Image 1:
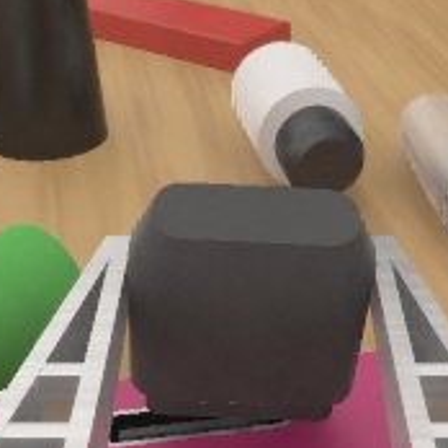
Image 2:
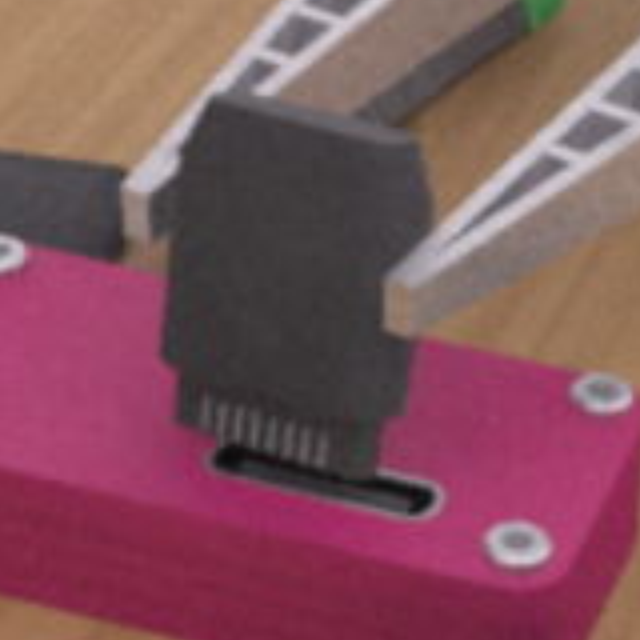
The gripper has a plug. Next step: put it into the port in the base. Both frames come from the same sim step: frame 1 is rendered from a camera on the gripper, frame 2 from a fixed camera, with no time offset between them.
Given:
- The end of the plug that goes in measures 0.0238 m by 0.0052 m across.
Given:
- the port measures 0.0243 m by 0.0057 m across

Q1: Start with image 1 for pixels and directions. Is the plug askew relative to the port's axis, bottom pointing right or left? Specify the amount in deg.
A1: 3 degrees left
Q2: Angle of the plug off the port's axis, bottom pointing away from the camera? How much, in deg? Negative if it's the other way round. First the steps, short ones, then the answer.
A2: If it were straight, the plug would be seen about 55° from end-on
It's seen about 35° from end-on
Its rear end leans 55 - 35 = 20° towards the camera, so its bottom points away from the camera
So: +20
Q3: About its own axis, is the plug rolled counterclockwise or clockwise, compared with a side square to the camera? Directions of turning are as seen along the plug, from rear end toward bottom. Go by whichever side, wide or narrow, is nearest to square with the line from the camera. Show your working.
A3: Across its bottom, its midline runs from x=145, y=397 to x=331, y=406
Square to the camera, that would run from x=145, y=392 to x=331, y=411
So it's rolled about 4° counterclockwise
So: Counterclockwise
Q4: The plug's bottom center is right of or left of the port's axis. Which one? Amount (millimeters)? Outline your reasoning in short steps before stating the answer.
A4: Bottom at x=238, y=401, port at x=194, y=419
Gap along the axis ≈ 2.2 mm
Pushed straight in, it lands at x=238, y=416
Its miss has a component of 44.2 px right
Scale that way ≈ 7.81 px/mm
Offset = 44.2 / 7.81 = 5.7 mm
So: 5.7 mm right
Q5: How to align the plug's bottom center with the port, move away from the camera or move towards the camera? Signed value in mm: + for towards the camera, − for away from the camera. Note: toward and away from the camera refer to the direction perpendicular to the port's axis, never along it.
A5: +0.6
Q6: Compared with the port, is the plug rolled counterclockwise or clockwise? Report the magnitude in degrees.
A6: 11 degrees clockwise
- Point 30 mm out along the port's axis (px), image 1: x=189, y=208
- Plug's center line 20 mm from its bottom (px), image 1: x=248, y=301
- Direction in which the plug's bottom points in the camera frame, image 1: [-0.06, 0.73, 0.68]
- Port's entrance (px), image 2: x=324, y=478
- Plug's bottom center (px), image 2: x=274, y=448
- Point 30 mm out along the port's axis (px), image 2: x=322, y=228
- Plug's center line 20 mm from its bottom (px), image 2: x=296, y=261
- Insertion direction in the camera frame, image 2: [-0.08, 0.73, 0.67]
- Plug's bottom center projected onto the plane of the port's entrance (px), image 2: x=274, y=465
